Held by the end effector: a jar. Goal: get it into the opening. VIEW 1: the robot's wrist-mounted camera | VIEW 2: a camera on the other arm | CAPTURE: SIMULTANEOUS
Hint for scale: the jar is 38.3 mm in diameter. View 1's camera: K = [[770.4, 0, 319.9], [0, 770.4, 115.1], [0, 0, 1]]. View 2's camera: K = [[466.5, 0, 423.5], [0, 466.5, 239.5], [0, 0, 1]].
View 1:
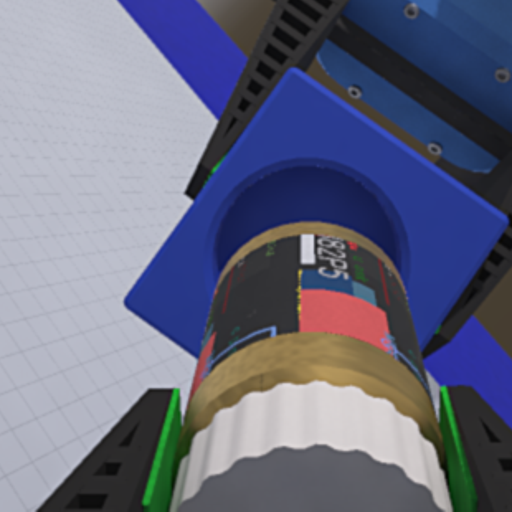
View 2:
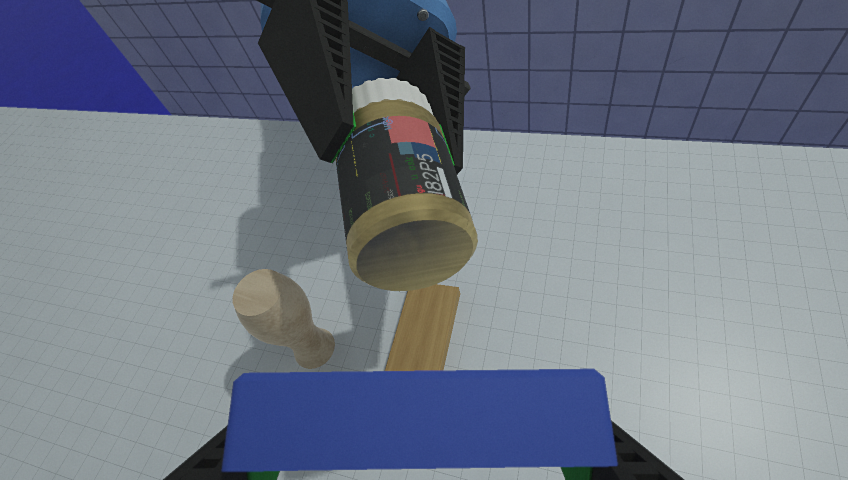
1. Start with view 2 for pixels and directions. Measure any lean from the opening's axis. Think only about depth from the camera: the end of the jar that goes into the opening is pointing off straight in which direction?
Toward the camera
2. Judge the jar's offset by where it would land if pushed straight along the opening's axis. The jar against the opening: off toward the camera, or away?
away
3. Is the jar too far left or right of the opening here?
left
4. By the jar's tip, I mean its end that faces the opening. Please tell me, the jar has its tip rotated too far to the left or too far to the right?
Too far to the right.
